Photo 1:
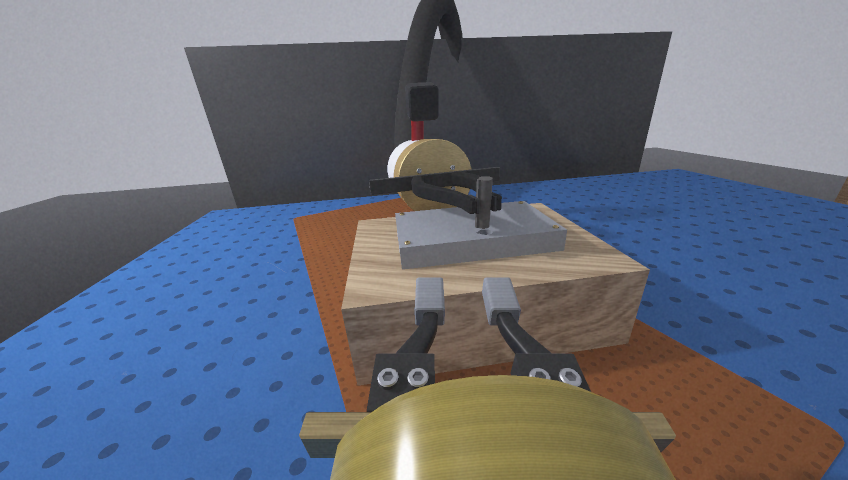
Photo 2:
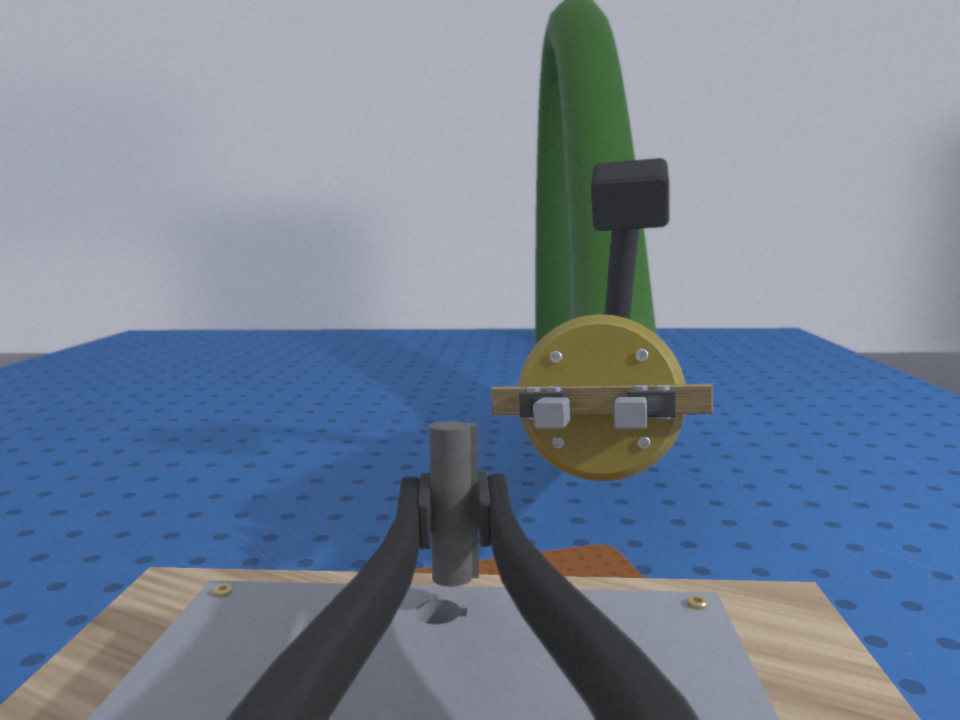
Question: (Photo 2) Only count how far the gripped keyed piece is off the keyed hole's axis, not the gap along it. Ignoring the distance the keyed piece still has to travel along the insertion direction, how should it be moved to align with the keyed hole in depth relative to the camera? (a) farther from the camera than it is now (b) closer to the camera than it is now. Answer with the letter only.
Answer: b
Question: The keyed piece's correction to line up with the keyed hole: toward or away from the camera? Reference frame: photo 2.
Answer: Toward
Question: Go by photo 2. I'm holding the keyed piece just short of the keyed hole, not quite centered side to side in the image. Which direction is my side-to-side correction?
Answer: Leftward.
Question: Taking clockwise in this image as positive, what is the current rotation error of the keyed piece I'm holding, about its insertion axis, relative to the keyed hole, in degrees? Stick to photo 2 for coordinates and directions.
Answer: -13°
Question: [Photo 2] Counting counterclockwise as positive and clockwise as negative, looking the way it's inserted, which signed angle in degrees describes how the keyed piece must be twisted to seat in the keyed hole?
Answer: -13°
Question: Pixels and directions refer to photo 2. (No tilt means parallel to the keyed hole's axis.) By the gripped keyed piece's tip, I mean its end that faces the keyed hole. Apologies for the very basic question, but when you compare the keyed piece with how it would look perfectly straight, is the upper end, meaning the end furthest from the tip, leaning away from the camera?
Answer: Yes
